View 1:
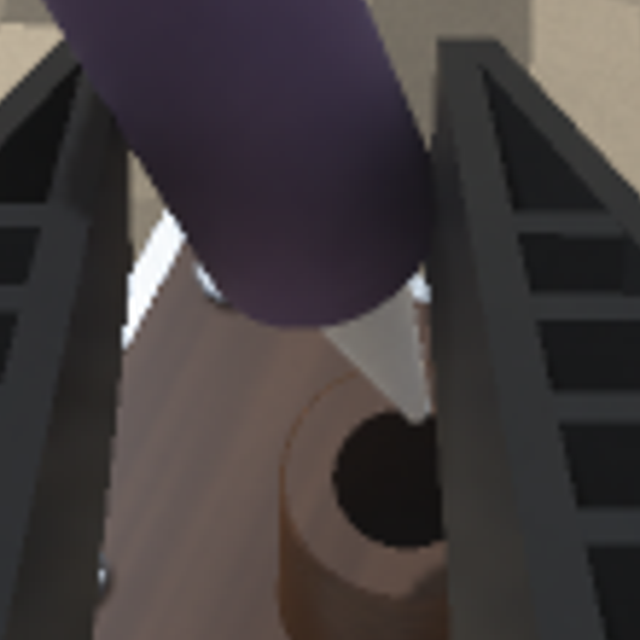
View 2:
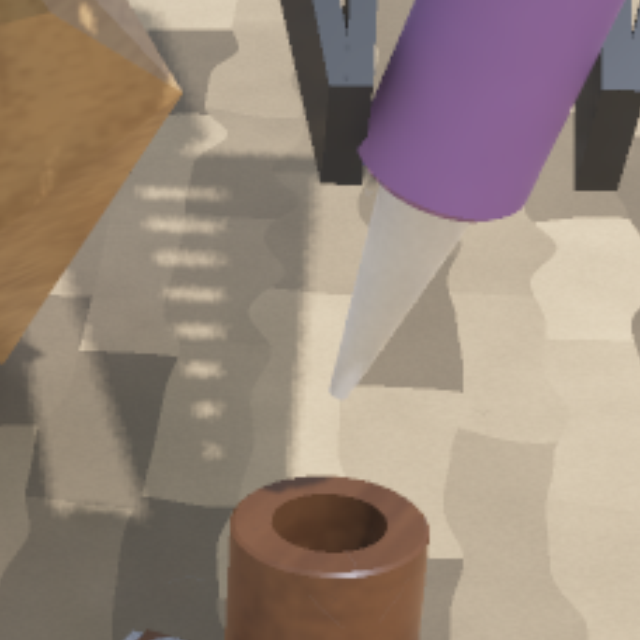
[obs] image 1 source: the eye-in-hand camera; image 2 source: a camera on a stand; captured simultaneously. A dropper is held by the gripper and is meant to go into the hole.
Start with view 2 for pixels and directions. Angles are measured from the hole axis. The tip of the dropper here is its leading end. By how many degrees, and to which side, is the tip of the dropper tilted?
17° to the left
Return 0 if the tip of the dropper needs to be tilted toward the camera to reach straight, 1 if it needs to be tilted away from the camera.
0
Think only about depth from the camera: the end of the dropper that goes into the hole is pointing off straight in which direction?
Away from the camera
